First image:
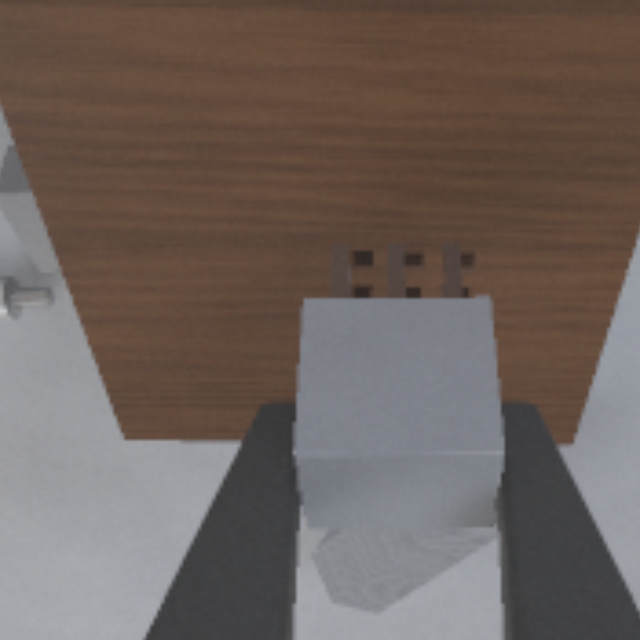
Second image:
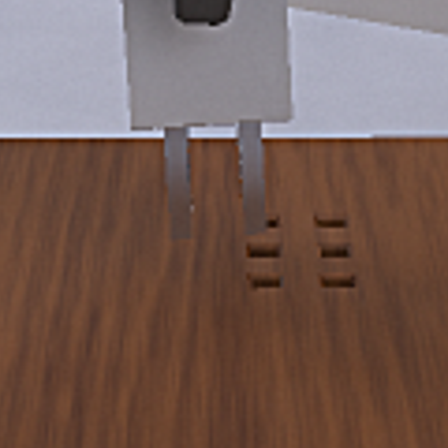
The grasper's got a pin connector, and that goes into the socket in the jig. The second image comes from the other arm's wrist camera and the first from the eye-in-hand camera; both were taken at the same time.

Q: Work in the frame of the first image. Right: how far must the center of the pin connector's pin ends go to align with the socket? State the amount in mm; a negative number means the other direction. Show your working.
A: Tip at (396, 270), socket at (412, 278)
Gap along the axis ≈ 7.0 mm
Pushed straight in, it lands at (395, 236)
Its miss has a component of 16.0 px left
Scale that way ≈ 6.39 px/mm
Offset = 16.0 / 6.39 = 2.5 mm
Final answer: 2.5
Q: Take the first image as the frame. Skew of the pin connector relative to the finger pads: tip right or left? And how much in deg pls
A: left, 1 degree
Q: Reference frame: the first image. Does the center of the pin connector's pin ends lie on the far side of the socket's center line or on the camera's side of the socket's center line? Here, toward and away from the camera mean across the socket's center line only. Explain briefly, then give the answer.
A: The first image: tip at (396, 270), socket at (412, 278)
The second image: tip at (217, 203), socket at (299, 249)
Let g be the gap along the axis, d the offset away from the first image's camera, and s the offset to the right in the first image
s ≈ -2.5 mm
In the first image it looks -1.3 mm out along the axis: 0.74 g + 0.68 d + 0.01 s = -1.3
In the second image it looks -9.3 mm across the axis (right is positive): 1.0 d - 0.08 s = -9.3
Solving: g = 7.0 mm, d = -9.5 mm
Final answer: camera's side
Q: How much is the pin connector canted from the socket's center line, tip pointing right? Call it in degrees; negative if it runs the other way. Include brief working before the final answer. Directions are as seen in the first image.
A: Tip at (396, 270)
30 mm back along its center line: (398, 429)
If it were straight, that would be at (396, 437)
The difference has a component of 1.8 px right
At about 7.61 px/mm, that's 1.8 / 7.61 = 0.2 mm
Its back end leans asin(0.2 / 30) = 0° that way
Final answer: 0
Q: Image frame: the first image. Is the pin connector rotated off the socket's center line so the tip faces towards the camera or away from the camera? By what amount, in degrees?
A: away, 4 degrees
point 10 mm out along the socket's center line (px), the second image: (301, 168)
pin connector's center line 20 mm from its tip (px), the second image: (206, 34)
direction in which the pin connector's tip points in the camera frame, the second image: [0.03, 0.96, 0.28]
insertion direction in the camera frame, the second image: [-0.03, 0.96, 0.28]
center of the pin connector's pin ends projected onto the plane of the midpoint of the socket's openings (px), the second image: (216, 260)
